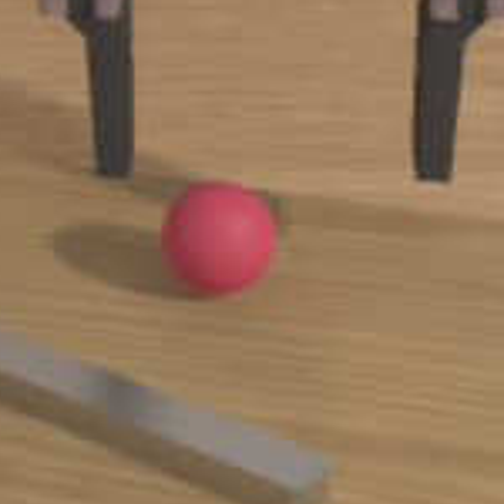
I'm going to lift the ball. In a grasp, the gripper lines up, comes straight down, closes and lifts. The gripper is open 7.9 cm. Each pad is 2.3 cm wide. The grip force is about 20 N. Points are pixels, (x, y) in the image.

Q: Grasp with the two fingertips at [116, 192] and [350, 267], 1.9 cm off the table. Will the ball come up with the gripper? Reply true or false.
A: true
